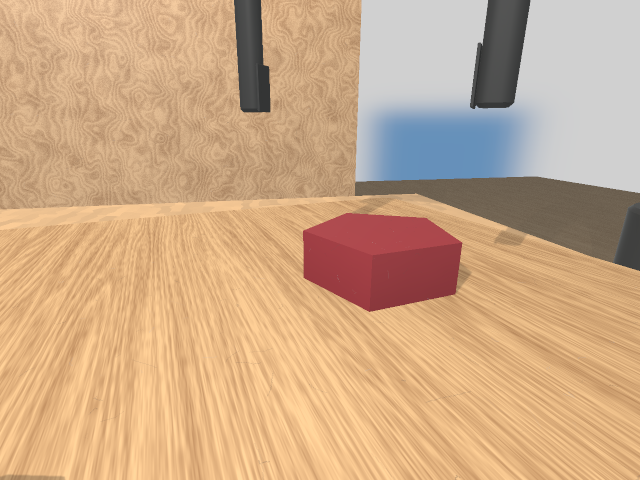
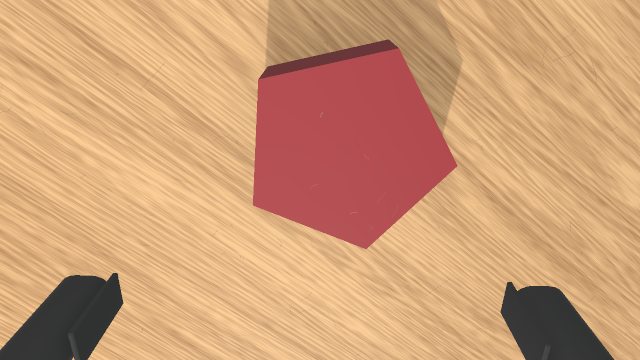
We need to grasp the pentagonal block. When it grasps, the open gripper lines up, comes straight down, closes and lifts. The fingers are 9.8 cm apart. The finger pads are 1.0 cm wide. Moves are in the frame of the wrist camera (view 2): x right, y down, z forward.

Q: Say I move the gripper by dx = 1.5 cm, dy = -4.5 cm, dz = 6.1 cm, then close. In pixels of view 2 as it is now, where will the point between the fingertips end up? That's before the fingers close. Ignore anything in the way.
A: [353, 138]

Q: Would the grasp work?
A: Yes.

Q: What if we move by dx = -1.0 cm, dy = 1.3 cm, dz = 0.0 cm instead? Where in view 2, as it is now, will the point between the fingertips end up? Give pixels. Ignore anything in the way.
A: [273, 344]

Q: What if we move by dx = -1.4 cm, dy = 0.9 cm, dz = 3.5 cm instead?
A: [272, 292]

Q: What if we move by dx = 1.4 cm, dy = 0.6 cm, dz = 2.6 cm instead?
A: [358, 288]

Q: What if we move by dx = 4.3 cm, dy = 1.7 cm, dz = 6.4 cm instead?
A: [423, 295]

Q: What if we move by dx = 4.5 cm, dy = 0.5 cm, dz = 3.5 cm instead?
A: [446, 280]

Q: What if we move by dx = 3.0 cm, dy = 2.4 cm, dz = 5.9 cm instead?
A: [390, 316]

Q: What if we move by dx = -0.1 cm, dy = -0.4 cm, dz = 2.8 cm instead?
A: [309, 257]

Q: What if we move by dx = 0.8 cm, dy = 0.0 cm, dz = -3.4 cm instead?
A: [352, 339]
